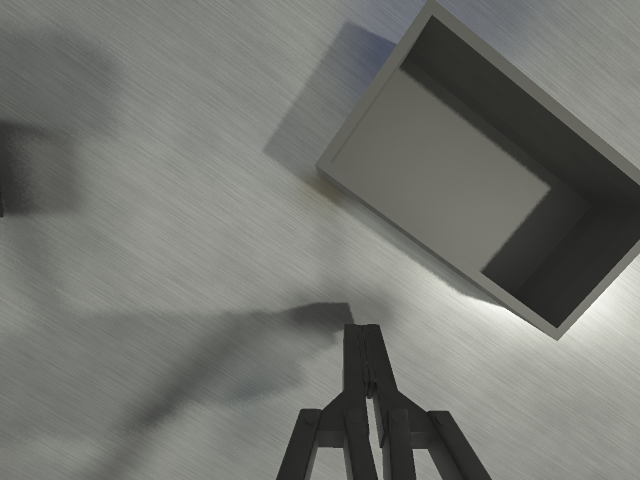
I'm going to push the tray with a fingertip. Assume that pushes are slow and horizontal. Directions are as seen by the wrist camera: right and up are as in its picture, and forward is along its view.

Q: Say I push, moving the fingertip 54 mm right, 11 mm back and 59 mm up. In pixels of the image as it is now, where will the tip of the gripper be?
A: (485, 209)

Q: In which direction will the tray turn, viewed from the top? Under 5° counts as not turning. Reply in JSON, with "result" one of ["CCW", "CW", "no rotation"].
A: {"result": "CCW"}

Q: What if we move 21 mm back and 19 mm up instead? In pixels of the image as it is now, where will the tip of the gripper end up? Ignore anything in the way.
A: (368, 304)

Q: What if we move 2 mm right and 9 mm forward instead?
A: (361, 327)

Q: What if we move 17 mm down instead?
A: (360, 368)

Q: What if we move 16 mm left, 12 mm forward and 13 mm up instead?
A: (326, 301)

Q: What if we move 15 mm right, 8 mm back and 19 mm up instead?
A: (395, 298)

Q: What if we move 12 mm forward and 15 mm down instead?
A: (357, 353)
